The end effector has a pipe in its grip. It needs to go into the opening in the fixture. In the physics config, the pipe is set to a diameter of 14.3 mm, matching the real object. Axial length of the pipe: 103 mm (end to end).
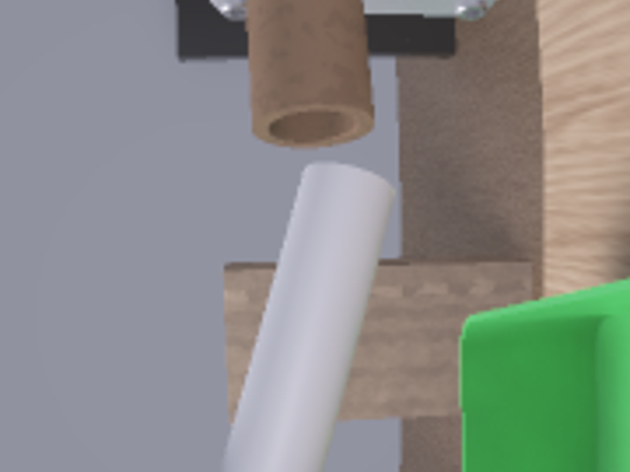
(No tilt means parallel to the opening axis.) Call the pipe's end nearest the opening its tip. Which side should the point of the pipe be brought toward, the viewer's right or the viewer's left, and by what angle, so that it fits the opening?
The viewer's left, 17.5°

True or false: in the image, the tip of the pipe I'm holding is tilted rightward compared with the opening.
True

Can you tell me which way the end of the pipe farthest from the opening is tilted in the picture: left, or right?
Left

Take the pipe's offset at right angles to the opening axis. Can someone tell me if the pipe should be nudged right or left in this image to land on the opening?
It should be nudged left.

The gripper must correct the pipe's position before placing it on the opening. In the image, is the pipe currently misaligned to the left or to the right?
To the right

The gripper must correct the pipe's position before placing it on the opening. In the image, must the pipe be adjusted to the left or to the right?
To the left

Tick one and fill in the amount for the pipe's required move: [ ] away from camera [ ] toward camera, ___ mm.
Away from camera, 10.7 mm

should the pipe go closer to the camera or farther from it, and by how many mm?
farther from the camera, 10.7 mm

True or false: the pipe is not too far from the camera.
True
